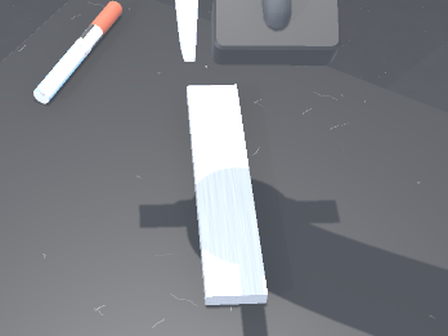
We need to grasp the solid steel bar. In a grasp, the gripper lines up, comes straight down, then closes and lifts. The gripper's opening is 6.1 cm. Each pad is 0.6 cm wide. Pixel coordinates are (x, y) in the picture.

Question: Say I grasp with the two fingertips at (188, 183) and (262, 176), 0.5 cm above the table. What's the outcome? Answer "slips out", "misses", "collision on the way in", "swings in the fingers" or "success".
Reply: success
